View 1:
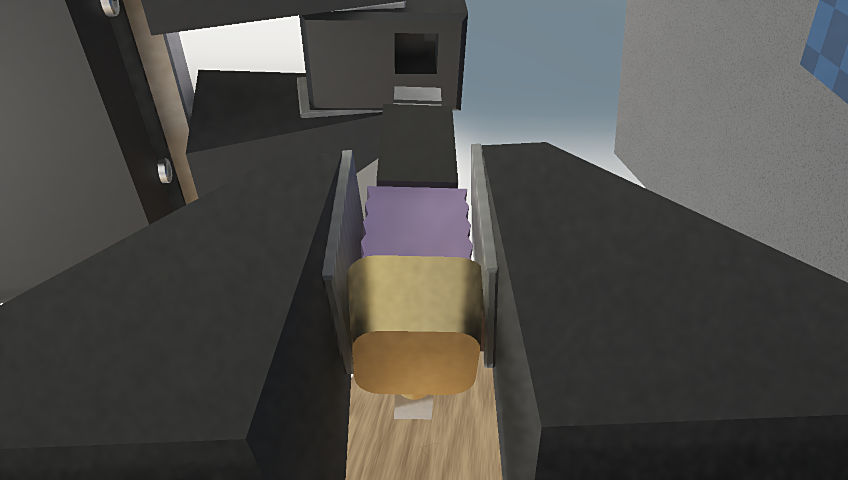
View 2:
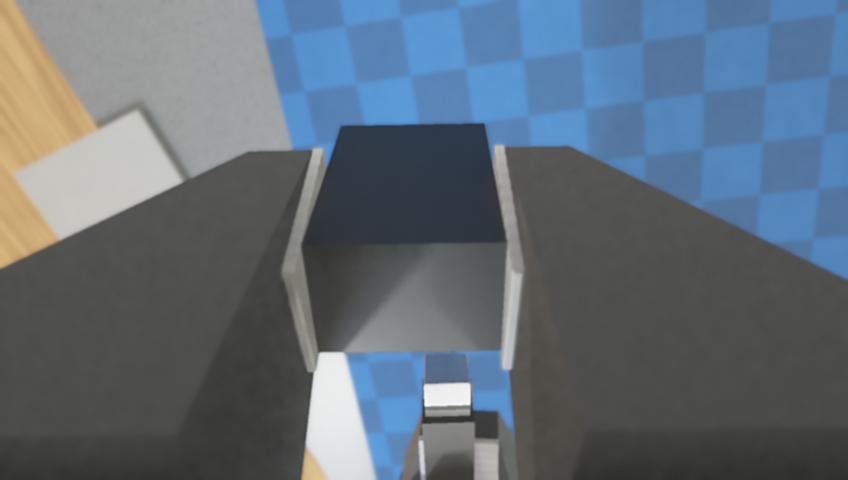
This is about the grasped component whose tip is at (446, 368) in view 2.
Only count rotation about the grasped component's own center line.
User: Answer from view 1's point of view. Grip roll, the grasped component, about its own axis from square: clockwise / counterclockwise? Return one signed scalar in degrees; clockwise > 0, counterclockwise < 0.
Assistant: 5
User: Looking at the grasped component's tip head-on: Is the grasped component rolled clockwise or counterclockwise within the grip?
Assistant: counterclockwise
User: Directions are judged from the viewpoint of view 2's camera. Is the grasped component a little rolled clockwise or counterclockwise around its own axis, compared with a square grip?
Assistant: counterclockwise
